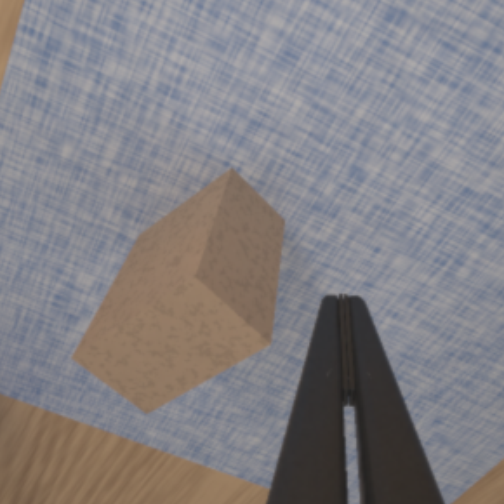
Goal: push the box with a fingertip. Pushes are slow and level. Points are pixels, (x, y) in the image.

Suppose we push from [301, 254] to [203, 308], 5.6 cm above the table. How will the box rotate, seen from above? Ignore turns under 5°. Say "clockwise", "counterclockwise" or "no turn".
no turn
